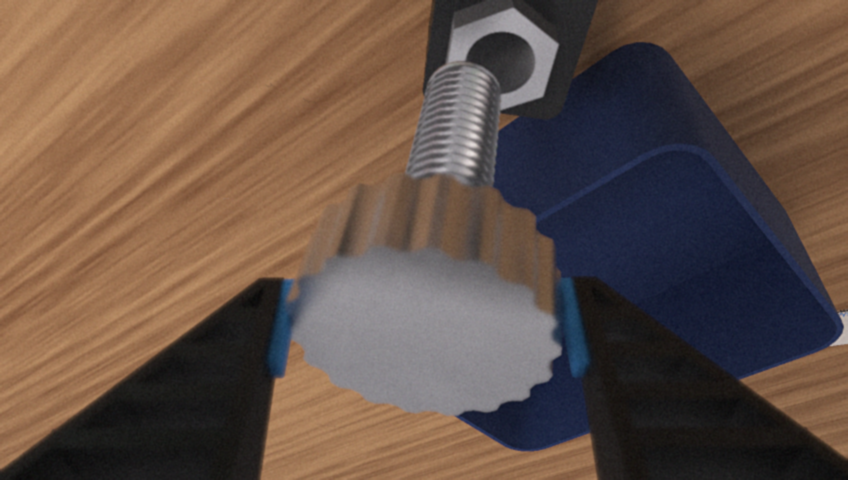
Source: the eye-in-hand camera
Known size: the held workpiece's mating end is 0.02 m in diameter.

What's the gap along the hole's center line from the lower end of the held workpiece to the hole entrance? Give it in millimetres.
24.2 mm
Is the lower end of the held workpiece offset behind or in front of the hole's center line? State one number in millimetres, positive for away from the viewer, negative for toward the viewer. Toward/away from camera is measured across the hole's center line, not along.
-6.1
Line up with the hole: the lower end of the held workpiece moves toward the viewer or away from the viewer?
Away
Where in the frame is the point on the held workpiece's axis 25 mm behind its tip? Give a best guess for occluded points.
(453, 151)
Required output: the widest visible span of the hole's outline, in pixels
71
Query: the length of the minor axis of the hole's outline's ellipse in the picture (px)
62
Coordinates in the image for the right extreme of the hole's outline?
(535, 62)
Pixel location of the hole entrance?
(500, 64)
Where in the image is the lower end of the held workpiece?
(463, 93)
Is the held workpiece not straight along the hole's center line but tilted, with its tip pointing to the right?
Yes
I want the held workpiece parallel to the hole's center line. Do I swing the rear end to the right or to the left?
Right
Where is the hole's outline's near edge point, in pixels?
(499, 31)
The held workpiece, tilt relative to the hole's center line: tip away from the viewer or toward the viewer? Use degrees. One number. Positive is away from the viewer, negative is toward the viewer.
0.6
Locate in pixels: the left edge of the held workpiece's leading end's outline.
(429, 93)
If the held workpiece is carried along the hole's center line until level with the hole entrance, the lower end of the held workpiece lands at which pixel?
(464, 47)
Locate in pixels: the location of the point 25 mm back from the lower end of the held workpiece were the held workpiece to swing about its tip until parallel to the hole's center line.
(463, 151)
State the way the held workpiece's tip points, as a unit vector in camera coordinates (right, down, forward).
[0.14, -0.70, 0.70]
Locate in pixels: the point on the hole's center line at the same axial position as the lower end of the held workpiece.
(502, 111)
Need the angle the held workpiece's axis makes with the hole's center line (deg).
5.0
